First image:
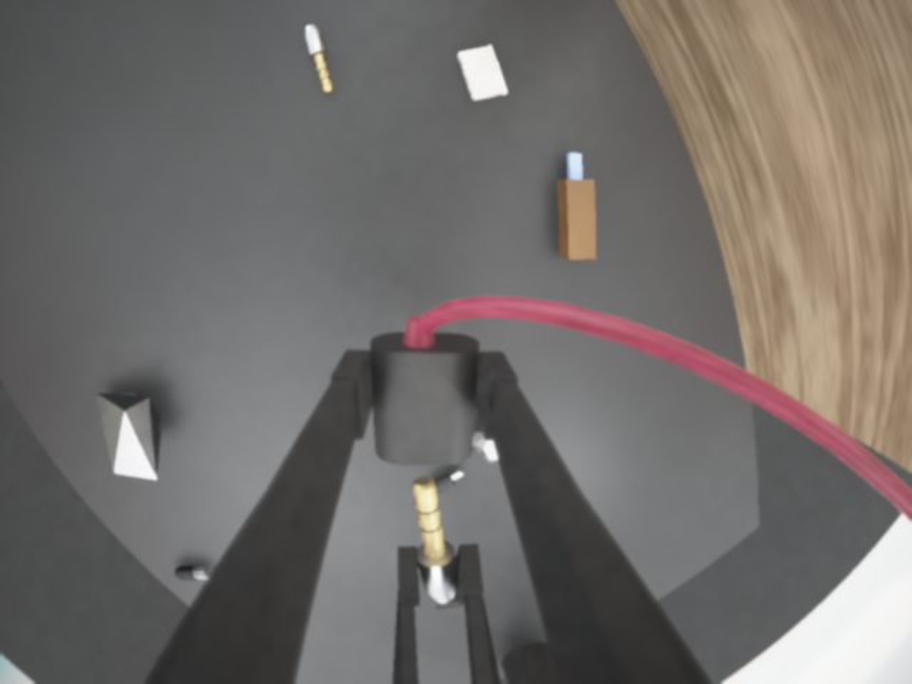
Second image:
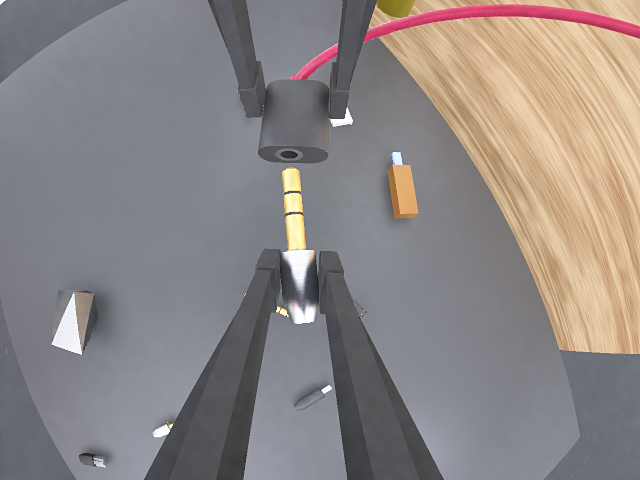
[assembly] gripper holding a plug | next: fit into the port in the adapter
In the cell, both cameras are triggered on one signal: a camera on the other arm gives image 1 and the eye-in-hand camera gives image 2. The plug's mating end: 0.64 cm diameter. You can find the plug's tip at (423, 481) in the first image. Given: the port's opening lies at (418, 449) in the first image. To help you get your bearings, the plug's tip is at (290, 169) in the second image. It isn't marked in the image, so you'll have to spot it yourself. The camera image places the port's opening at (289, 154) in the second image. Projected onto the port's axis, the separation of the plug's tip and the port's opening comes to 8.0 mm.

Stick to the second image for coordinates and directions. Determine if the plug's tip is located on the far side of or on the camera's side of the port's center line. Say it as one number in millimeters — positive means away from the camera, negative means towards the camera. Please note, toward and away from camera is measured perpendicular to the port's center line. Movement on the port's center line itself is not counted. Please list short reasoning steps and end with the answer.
The second image: tip at (290, 169), port at (289, 154)
The first image: tip at (423, 481), port at (418, 449)
Let g be the gap along the axis, d the offset away from the second image's camera, and s the offset to the right in the second image
s ≈ 0.9 mm
In the second image it looks 5.5 mm out along the axis: 0.9 g + 0.43 d = 5.5
In the first image it looks 8.9 mm out along the axis: 0.83 g - 0.55 d - 0.04 s = 8.9
Solving: g = 8.1 mm, d = -4.1 mm
Answer: -4.1
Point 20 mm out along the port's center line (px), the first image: (419, 504)
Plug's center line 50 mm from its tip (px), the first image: (442, 589)
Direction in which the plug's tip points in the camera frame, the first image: [-0.09, -0.94, -0.34]
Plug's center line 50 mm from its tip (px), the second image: (302, 312)
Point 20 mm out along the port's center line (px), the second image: (285, 204)
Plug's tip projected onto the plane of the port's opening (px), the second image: (291, 150)
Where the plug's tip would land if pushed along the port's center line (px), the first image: (423, 457)

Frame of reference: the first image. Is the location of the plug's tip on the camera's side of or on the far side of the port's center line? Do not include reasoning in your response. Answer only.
Camera's side
